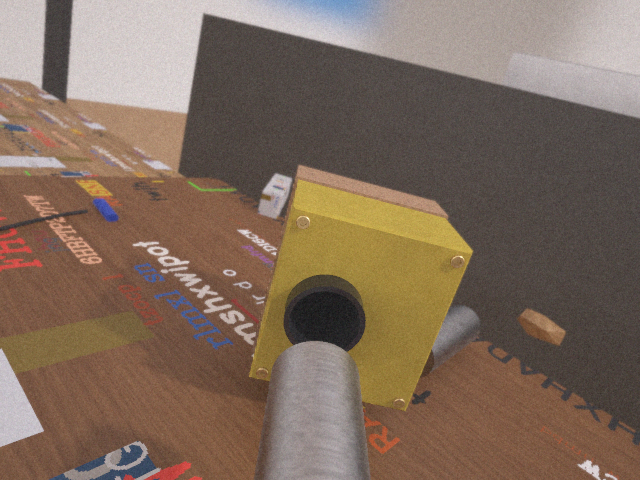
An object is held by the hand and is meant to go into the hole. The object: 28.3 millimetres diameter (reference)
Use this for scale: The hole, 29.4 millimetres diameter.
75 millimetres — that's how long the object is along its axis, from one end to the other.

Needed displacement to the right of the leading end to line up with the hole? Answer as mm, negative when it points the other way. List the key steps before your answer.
Leading end at (315, 377), hole at (324, 323)
Gap along the axis ≈ 42.0 mm
Pushed straight in, it lands at (315, 311)
Its miss has a component of 8.6 px to the left
Scale that way ≈ 2.44 px/mm
Offset = 8.6 / 2.44 = 3.5 mm
Final answer: 3.5
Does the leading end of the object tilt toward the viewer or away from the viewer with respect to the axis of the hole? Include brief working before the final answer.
Leading end at (315, 377)
30 mm back along its center line: (312, 455)
If it were straight, that would be at (313, 452)
The difference has a component of 2.6 px away from the viewer
At about 2.96 px/mm, that's 2.6 / 2.96 = 0.9 mm
Its tail end leans asin(0.9 / 30) = 2° that way, so its leading end points toward the viewer
Final answer: toward
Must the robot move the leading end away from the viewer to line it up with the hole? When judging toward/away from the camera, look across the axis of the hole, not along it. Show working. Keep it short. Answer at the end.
Leading end at (315, 377), hole at (324, 323)
Gap along the axis ≈ 42.0 mm
Pushed straight in, it lands at (315, 311)
Its miss has a component of 11.5 px toward the viewer
Scale that way ≈ 2.13 px/mm
Offset = 11.5 / 2.13 = 5.4 mm
Final answer: yes
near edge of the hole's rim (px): (324, 291)
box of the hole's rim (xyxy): [289, 291, 360, 353]
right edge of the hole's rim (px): (360, 323)
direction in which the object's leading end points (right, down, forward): [0.01, -0.38, 0.92]
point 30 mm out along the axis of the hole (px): (325, 368)
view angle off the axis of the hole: 31 degrees
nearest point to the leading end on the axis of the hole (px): (325, 391)
